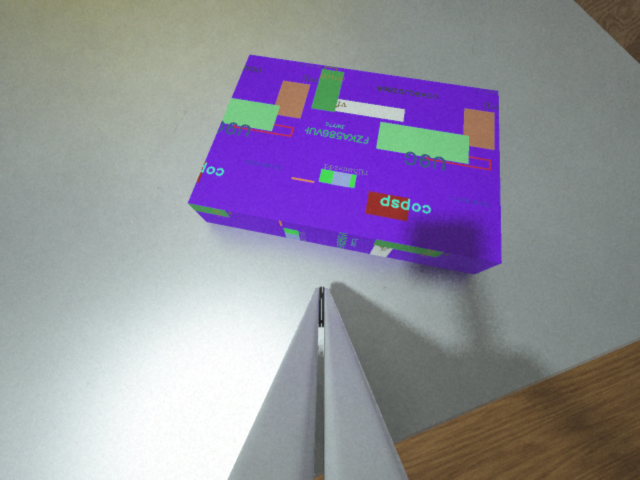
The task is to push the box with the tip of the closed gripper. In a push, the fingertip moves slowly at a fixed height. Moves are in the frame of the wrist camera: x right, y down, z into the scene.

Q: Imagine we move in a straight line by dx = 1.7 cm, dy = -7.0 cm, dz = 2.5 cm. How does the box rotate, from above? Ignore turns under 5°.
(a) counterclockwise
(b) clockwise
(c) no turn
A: c

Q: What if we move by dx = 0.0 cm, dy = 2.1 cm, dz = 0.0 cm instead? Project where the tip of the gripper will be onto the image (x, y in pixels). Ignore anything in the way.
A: (322, 333)
